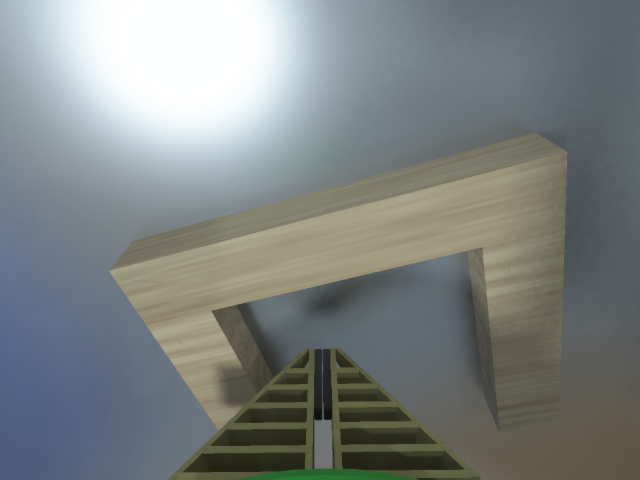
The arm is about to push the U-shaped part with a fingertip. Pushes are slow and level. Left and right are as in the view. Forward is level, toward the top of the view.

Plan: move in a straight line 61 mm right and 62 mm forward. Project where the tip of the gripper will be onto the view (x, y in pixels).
(581, 167)

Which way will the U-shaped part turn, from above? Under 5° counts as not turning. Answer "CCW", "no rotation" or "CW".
no rotation

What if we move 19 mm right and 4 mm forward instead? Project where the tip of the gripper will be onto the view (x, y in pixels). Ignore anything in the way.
(384, 343)
